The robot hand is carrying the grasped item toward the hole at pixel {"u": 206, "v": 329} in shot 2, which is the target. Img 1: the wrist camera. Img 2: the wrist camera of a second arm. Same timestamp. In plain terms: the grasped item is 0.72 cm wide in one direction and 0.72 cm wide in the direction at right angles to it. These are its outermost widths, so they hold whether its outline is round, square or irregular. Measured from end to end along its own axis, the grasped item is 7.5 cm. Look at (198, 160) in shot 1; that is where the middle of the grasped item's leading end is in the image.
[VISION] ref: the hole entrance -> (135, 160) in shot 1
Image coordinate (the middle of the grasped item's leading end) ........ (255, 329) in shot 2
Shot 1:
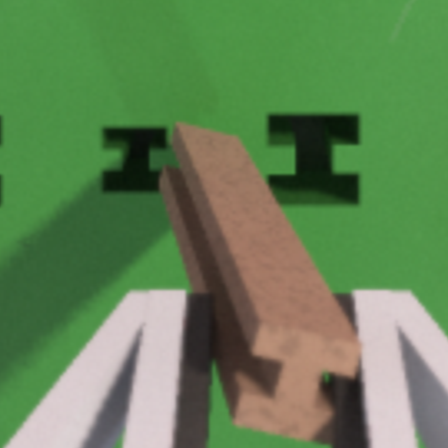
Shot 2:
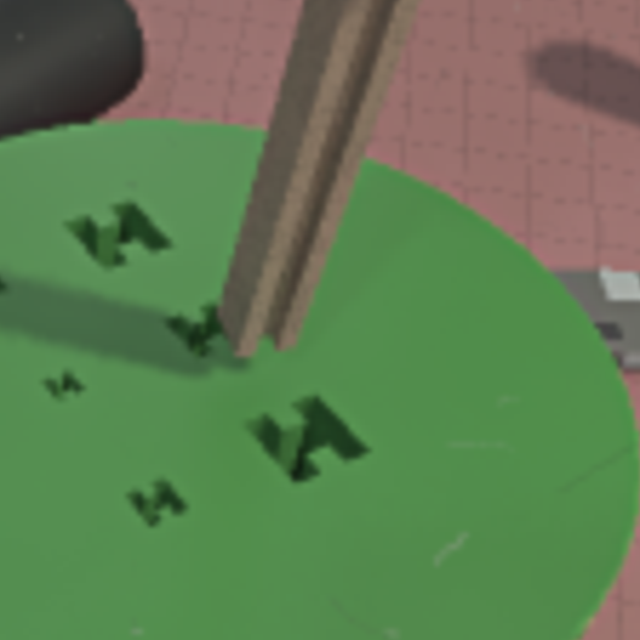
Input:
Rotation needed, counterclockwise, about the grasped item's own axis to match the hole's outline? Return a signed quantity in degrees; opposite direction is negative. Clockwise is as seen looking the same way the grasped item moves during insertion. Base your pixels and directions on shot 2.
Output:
+15
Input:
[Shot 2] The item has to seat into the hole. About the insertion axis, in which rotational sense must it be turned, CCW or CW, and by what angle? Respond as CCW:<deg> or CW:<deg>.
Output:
CCW:15
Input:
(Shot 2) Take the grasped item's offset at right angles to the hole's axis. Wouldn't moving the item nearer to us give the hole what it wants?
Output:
No
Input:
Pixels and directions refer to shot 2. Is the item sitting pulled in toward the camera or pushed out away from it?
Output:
Pulled in toward the camera, 5 mm.
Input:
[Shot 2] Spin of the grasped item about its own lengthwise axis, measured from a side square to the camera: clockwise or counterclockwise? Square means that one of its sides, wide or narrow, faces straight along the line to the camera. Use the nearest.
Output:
counterclockwise
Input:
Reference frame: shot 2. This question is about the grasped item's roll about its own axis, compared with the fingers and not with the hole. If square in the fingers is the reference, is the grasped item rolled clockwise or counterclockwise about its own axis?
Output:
clockwise
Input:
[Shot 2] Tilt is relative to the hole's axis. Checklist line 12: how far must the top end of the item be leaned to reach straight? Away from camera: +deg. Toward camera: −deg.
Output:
6°
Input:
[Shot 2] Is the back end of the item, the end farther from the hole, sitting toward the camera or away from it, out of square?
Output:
Toward the camera
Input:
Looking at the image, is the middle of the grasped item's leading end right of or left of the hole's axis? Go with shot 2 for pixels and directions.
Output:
right
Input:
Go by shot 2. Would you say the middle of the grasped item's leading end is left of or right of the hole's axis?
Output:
right
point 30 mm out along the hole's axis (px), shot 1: (115, 215)
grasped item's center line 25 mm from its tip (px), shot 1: (221, 212)
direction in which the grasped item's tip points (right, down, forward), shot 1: [-0.13, -0.05, 0.99]
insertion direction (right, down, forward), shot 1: [-0.02, -0.03, 1.00]
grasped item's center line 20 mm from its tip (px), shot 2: (293, 209)
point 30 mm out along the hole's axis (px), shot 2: (243, 127)
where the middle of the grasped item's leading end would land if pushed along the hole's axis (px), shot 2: (247, 364)
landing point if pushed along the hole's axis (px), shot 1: (199, 151)
